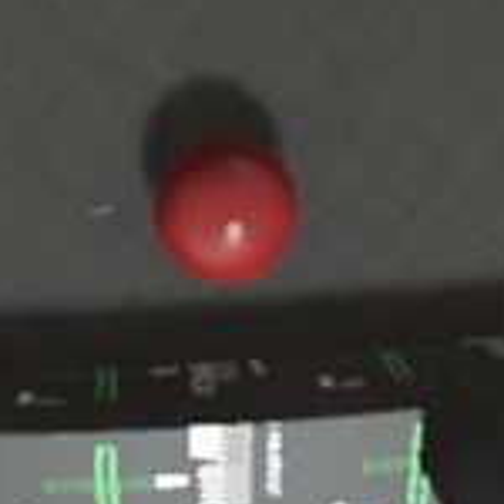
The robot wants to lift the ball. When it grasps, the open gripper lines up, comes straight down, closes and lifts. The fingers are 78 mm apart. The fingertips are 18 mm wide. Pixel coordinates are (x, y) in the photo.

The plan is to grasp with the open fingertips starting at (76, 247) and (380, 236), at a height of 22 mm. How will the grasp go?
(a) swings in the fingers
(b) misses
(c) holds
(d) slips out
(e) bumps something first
c
